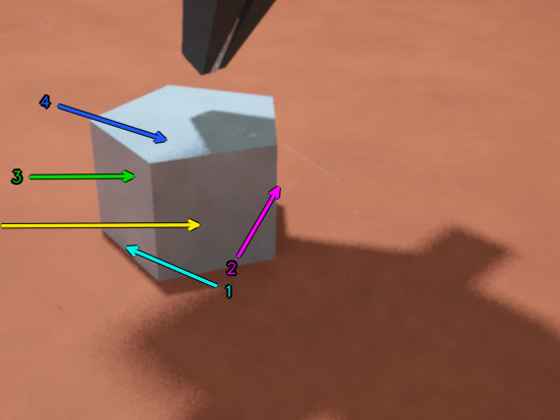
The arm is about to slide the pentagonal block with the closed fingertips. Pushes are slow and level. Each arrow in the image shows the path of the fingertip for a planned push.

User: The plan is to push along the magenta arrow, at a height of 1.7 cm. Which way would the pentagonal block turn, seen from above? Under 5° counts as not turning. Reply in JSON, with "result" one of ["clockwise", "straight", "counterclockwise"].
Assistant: {"result": "counterclockwise"}
